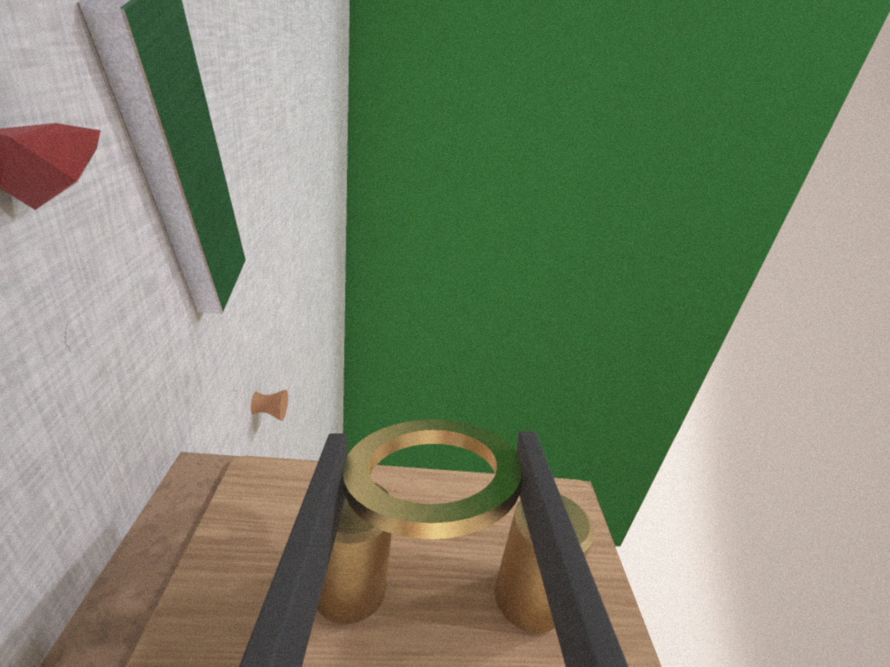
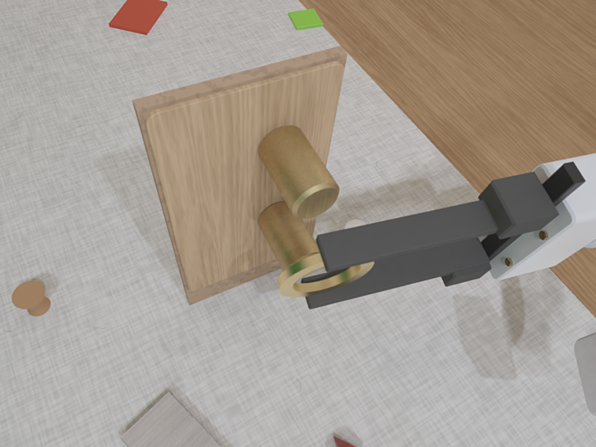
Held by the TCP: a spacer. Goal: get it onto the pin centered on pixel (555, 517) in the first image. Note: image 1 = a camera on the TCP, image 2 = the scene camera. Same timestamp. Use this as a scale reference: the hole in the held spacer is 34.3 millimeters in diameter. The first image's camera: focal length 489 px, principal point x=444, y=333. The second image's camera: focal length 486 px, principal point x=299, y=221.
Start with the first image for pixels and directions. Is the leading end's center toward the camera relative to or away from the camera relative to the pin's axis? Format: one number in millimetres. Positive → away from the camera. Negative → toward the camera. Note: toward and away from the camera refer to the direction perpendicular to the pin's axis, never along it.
-11
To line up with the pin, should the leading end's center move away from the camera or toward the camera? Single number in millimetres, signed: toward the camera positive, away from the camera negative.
-11
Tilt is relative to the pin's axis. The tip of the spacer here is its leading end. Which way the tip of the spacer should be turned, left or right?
It should be turned to the left.
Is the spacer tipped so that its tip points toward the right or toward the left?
Its tip points toward the right.
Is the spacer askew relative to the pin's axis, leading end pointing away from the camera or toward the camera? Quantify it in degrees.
Toward, 8°
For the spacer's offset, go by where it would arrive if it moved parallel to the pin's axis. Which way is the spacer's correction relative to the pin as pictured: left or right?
Right
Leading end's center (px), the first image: x=432, y=477
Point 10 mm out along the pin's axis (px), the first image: x=563, y=493
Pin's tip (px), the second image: x=317, y=203
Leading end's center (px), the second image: x=324, y=268
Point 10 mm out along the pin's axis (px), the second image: x=328, y=221
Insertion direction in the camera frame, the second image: [-0.45, -0.76, 0.47]
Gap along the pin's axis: 13 mm
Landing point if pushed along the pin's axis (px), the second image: x=311, y=247
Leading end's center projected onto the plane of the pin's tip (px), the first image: x=427, y=511
